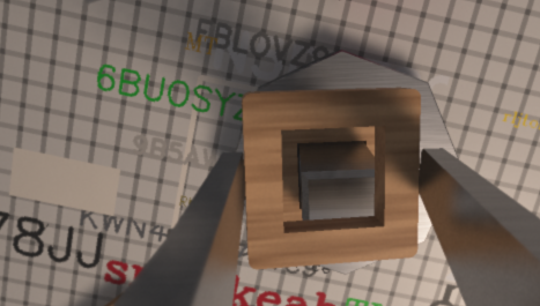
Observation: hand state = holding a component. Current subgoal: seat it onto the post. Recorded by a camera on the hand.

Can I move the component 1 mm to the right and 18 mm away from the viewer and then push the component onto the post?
Not yet. Tilt the component's rear end 8 deg to the left, pivoting on its leading end. Then make that move, and push it straight on.
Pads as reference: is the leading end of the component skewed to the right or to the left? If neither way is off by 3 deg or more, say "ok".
left
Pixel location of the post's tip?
(343, 211)
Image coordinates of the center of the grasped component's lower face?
(327, 172)
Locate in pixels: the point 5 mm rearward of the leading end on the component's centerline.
(331, 176)
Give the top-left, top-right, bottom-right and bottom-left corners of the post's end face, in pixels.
(308, 179), (377, 176), (377, 241), (310, 244)
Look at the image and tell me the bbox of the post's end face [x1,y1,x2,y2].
[308, 176, 377, 244]
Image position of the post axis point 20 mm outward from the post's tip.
(351, 238)
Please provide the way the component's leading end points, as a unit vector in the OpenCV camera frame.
[-0.13, -0.15, 0.98]
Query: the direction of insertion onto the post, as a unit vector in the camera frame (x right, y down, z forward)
[0.00, -0.21, 0.98]
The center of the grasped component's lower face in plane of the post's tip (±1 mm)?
no
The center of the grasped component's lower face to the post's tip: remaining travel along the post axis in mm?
14 mm
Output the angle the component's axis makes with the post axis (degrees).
8 deg
